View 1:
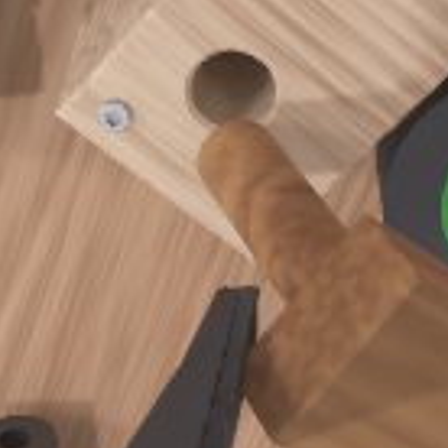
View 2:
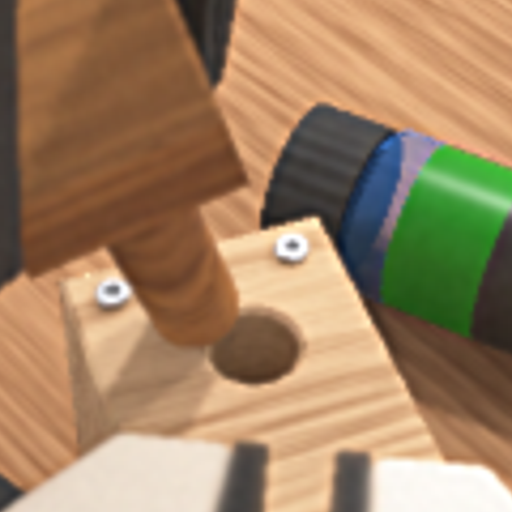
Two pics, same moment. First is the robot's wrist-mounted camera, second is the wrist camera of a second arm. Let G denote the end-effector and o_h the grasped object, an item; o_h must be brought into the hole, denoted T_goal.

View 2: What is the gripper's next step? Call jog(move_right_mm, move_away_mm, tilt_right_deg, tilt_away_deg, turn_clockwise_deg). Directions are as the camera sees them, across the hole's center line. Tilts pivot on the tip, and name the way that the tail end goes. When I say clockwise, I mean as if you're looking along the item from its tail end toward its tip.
jog(6.6, -4.1, 11, 18, 0)
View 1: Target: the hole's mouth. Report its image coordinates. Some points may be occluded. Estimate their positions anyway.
[233, 93]
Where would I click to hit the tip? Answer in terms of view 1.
[232, 152]
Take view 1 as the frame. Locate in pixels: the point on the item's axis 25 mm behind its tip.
[303, 248]
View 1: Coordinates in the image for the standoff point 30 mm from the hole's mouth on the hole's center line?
[226, 210]
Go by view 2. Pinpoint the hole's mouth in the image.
[253, 345]
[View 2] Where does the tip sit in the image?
[197, 310]
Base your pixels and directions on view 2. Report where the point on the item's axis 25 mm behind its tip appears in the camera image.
[148, 220]
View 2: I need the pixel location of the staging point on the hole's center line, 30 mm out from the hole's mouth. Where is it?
[256, 161]
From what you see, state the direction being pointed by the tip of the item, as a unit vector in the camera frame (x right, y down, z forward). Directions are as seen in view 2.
[0.11, 0.37, 0.92]
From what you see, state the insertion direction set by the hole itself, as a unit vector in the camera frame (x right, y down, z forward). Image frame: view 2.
[-0.07, 0.65, 0.76]
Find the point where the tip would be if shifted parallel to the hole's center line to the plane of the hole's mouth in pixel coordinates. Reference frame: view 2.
[197, 319]
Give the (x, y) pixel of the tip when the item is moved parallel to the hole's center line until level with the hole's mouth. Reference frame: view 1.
[232, 146]
